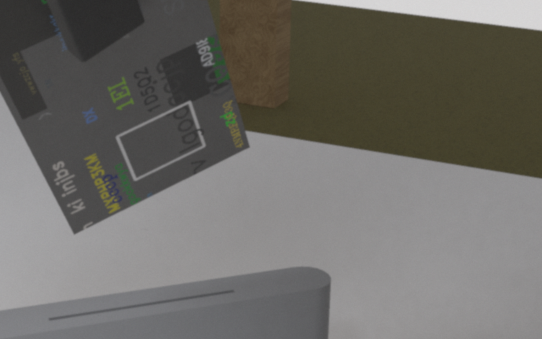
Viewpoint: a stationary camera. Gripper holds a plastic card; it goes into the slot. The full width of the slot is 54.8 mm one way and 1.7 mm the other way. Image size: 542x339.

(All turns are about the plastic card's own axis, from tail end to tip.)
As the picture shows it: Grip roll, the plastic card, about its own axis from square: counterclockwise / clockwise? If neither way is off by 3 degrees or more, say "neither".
Clockwise
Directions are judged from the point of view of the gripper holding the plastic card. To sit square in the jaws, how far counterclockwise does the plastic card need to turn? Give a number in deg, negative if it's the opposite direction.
13
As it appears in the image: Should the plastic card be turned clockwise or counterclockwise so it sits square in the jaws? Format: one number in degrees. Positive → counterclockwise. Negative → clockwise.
13
